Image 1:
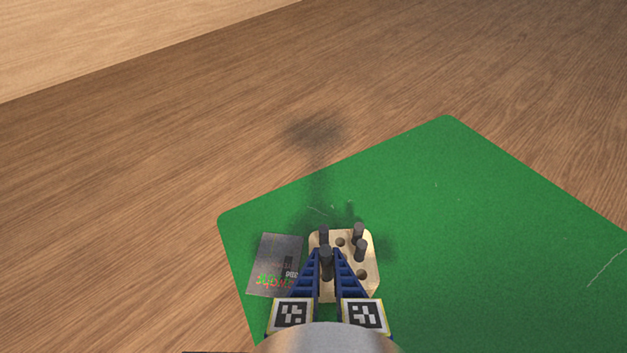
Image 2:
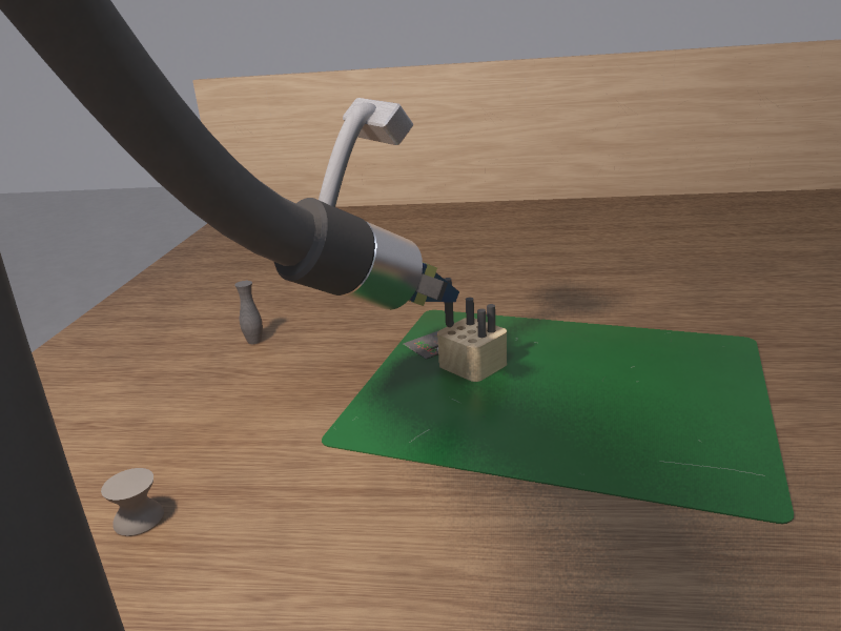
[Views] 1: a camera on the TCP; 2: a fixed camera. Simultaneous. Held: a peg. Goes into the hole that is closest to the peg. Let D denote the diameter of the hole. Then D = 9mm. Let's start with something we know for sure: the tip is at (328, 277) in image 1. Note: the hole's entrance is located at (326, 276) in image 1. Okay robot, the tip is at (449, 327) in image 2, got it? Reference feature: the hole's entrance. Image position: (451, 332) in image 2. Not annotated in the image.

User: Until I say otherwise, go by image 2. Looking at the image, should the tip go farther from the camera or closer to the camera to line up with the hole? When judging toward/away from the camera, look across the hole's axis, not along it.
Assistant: Farther

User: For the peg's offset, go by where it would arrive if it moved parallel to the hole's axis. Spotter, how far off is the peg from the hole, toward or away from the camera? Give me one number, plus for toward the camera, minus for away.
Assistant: +3.1 mm

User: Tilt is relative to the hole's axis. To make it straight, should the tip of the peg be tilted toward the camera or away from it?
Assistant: The tip should be tilted 2° away from the camera.

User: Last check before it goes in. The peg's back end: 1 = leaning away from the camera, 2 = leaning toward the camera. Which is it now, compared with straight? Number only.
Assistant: 1
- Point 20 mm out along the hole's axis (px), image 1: (326, 267)
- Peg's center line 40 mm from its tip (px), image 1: (326, 256)
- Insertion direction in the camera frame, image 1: [0.05, 0.63, 0.78]
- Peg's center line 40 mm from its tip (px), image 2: (447, 288)
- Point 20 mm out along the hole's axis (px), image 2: (450, 314)
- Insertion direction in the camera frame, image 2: [0.06, 0.90, 0.42]
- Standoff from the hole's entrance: 7.8 mm
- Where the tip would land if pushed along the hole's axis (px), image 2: (450, 334)
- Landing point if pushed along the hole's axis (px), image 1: (328, 280)

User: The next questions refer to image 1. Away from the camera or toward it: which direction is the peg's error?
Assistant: Toward the camera.
